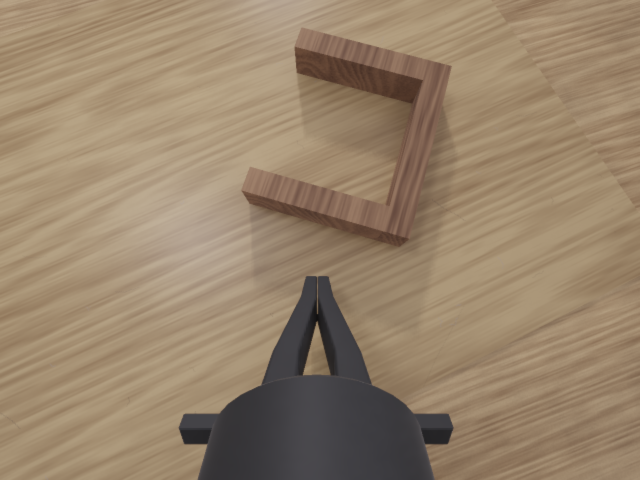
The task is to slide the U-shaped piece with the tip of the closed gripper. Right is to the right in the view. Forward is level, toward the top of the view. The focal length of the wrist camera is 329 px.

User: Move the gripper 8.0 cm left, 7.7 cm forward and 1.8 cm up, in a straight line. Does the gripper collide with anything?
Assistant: No.
